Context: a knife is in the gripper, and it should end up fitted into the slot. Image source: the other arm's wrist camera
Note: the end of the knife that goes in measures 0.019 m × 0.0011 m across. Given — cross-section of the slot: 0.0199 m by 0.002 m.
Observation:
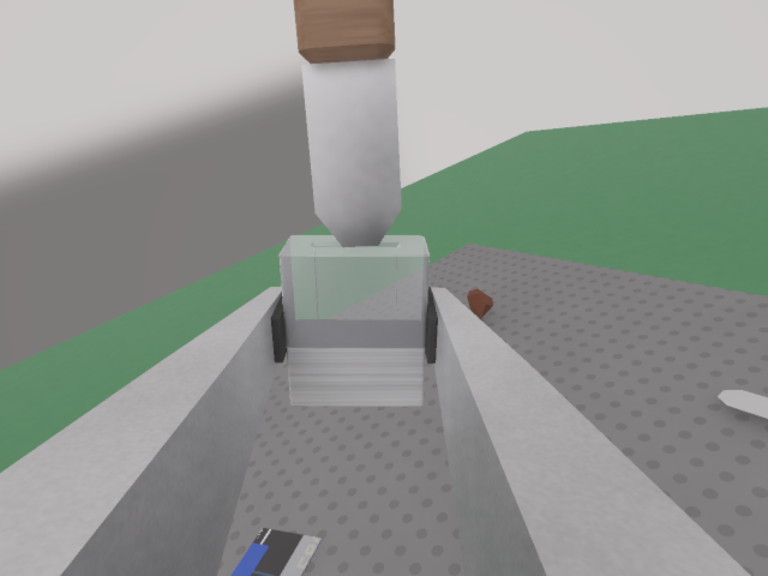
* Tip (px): [360, 246]
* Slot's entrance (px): [355, 244]
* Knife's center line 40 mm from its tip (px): [347, 51]
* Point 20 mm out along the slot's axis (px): [354, 158]
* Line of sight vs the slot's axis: 72.9°
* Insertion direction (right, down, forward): [0.00, 0.93, 0.38]
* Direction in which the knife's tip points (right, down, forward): [0.06, 0.96, 0.28]
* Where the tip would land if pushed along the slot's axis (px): [360, 254]

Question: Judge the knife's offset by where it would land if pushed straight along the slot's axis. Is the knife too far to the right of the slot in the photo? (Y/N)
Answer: Y

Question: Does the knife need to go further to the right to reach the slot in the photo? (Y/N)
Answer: N

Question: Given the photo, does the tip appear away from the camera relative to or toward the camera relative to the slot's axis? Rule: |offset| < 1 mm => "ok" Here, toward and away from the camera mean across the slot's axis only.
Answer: Toward

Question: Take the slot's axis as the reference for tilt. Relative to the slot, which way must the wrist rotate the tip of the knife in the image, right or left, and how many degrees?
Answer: Left, 3.2 degrees

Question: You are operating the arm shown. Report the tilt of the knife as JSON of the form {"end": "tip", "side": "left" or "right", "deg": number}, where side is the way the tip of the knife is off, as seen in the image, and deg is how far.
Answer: {"end": "tip", "side": "right", "deg": 3.2}

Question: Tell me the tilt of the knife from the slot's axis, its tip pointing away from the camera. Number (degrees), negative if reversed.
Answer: -6.1

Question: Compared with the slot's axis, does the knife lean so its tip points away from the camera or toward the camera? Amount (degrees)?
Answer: Toward, 6.1°

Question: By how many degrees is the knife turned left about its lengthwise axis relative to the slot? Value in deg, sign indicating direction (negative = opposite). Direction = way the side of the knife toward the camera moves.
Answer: +1.4
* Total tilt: 6.9°
